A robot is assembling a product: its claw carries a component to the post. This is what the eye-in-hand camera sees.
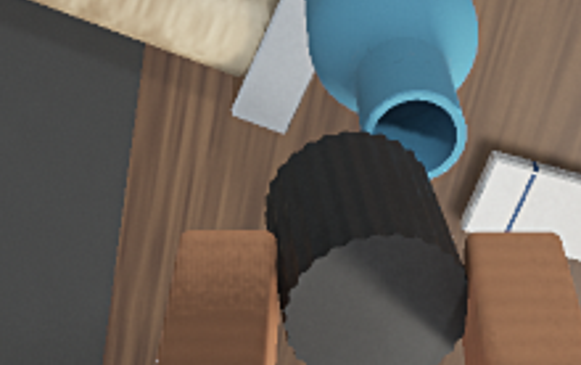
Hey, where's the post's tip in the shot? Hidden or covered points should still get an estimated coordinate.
(414,138)
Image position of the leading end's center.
(348,204)
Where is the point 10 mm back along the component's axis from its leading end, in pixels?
(364,261)
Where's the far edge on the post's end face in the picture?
(421,182)
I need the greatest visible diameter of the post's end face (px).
105 px
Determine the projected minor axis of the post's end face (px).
91 px
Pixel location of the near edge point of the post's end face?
(407,91)
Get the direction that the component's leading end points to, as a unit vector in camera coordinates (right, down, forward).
[-0.14, -0.55, 0.82]
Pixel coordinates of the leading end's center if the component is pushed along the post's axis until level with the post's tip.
(344,170)
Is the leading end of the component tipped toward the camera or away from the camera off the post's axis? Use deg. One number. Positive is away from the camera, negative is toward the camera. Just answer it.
-1
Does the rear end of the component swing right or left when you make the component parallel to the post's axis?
Left
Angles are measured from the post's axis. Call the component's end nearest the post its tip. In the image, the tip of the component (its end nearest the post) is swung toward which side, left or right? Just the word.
left
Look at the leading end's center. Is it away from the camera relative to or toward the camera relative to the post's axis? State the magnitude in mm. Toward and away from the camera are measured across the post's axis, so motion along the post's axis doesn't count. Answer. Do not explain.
Away, 2.5 mm
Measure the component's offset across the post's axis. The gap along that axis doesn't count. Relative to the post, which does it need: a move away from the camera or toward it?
toward
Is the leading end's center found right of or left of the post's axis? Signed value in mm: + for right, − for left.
-7.8
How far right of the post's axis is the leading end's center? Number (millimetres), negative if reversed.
-7.8
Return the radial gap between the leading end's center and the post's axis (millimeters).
8.2 mm
